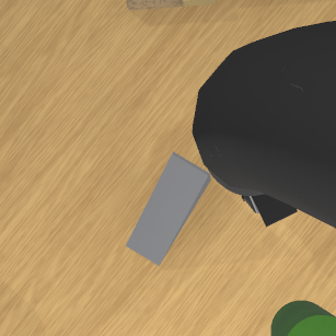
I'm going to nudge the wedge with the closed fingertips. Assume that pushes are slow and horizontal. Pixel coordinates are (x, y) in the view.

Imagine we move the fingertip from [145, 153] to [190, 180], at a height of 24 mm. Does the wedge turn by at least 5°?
Yes
